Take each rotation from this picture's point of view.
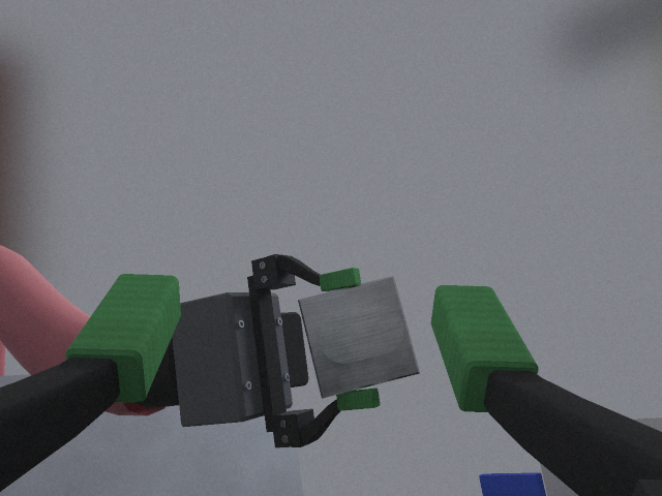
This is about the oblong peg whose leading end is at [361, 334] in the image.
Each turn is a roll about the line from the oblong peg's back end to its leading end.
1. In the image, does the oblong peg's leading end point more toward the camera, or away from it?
Toward
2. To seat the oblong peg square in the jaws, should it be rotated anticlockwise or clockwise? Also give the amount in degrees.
5.7° clockwise
